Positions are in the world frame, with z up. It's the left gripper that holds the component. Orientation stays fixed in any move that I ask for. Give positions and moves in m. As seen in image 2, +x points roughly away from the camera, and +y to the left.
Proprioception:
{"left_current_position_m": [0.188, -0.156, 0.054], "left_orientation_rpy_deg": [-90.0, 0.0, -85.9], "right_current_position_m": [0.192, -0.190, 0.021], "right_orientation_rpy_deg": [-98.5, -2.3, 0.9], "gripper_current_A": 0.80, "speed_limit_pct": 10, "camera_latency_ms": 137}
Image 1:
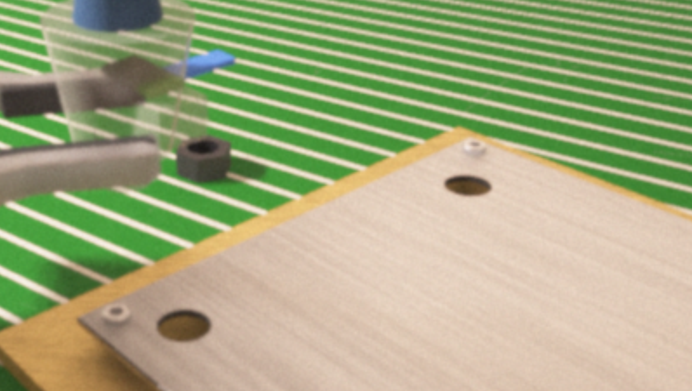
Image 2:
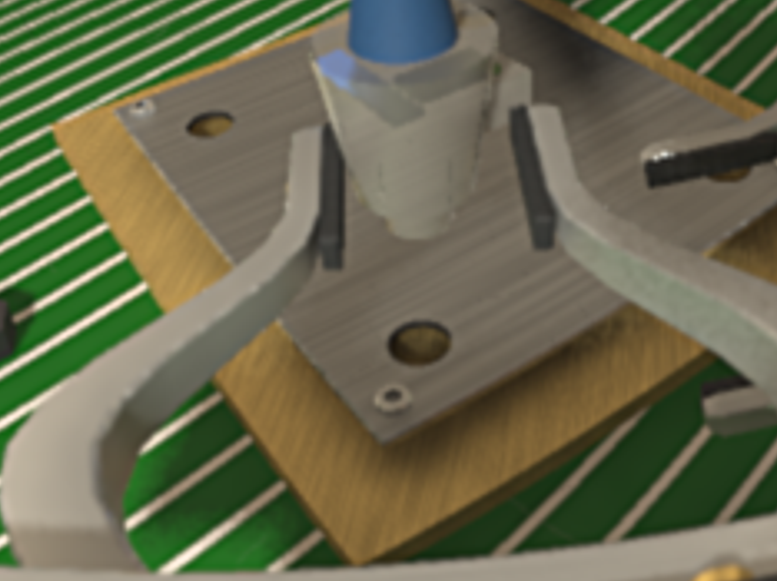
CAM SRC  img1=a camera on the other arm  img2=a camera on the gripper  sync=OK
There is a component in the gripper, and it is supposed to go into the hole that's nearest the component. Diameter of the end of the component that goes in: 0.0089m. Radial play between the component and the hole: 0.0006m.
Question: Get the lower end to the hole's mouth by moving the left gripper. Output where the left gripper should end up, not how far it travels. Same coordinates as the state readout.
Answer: [0.196, -0.153, 0.022]
